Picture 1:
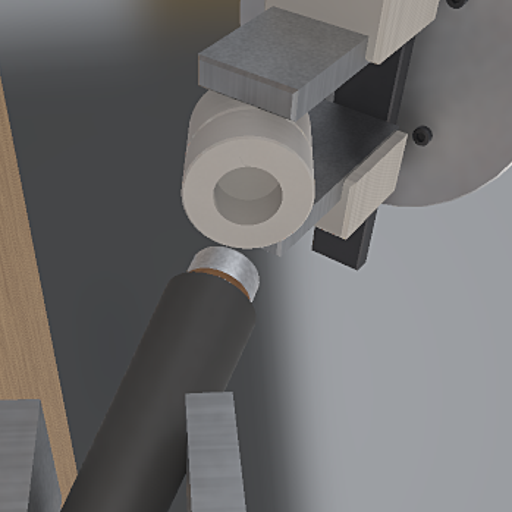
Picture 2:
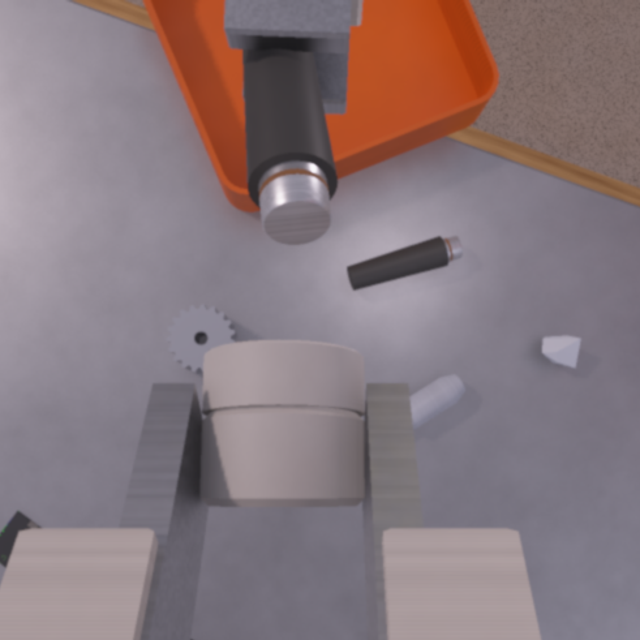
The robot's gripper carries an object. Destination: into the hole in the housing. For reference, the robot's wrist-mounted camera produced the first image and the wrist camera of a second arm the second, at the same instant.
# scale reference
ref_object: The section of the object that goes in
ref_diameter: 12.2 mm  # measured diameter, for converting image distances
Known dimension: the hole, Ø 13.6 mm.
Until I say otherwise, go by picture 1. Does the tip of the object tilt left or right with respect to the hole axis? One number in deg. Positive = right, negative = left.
17
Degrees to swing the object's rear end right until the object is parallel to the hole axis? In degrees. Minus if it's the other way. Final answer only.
17
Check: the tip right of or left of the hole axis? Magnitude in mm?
3 mm left
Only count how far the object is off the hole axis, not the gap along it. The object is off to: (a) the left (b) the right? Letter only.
a
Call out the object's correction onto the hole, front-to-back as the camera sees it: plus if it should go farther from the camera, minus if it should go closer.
+2 mm
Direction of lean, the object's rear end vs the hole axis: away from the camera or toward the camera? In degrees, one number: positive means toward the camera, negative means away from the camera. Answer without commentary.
-7
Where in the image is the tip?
[226, 271]
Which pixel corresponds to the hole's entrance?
[247, 197]
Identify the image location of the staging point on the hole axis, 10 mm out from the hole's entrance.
[246, 229]
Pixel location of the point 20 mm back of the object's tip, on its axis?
[185, 359]
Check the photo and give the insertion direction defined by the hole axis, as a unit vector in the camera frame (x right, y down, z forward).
[0.06, -0.76, 0.64]
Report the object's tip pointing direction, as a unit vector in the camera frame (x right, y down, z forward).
[0.35, -0.78, 0.51]
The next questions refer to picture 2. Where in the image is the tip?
[297, 223]
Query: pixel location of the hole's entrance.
[284, 357]
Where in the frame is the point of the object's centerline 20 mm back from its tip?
[287, 139]
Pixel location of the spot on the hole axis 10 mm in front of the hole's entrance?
[285, 297]
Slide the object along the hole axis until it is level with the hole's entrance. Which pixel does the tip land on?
[296, 361]
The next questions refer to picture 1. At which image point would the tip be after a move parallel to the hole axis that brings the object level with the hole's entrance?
[230, 188]
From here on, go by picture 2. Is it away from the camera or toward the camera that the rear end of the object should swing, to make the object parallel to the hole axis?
toward
